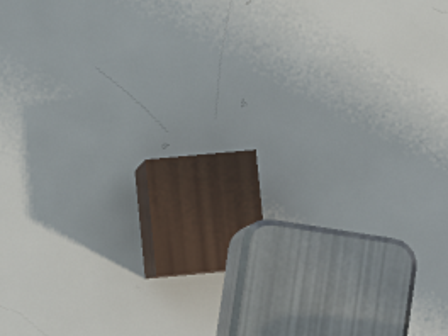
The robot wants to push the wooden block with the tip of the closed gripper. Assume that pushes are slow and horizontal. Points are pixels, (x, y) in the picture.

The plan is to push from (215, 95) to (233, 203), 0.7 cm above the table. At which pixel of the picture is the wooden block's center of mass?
(198, 216)

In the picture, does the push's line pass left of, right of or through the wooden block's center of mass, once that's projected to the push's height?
Right of it

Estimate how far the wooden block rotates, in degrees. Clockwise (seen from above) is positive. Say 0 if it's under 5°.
51
